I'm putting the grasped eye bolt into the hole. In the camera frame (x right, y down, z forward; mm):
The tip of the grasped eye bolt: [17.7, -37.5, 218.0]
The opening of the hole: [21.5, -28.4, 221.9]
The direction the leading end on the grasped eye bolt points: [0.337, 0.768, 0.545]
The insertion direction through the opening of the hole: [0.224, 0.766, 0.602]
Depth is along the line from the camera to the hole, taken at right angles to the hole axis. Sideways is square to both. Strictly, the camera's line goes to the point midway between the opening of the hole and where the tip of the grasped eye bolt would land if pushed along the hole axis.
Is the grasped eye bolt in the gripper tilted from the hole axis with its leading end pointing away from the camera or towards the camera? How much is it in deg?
towards, 3°

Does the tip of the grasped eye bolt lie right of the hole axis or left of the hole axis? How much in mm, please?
left, 1.5 mm

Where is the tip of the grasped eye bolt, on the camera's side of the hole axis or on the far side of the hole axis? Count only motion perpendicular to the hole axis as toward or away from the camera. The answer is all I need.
far side

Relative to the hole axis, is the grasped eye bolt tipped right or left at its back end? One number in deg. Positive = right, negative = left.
-7
